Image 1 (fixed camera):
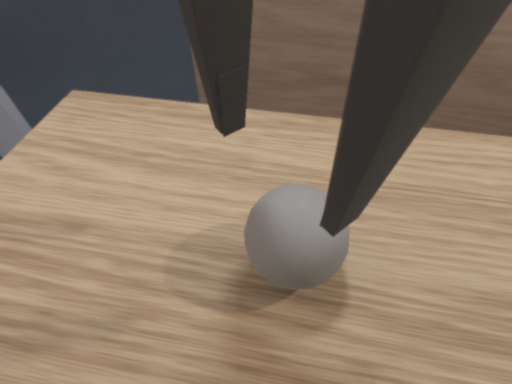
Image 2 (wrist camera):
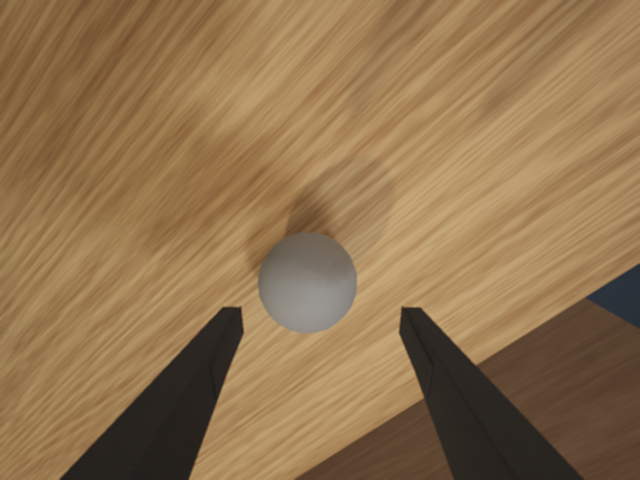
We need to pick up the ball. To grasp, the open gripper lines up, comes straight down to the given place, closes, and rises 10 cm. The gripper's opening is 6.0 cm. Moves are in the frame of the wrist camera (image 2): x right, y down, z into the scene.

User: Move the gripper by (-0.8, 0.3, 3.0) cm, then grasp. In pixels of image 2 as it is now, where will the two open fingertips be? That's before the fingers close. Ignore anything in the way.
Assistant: (243, 307) and (366, 307)

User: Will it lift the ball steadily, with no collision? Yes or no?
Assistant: No
